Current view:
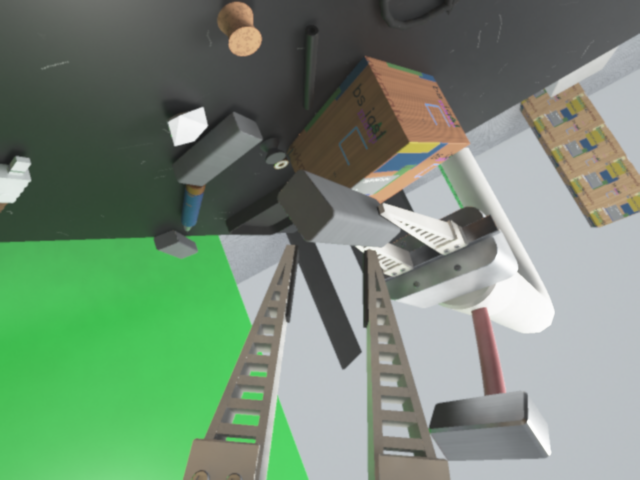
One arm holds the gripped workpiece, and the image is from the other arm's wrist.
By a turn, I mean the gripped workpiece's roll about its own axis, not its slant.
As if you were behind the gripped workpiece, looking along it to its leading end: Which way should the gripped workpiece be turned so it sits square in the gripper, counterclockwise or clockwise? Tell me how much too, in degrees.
counterclockwise, 16°
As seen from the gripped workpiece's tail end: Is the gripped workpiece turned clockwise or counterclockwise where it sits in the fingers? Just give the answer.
clockwise
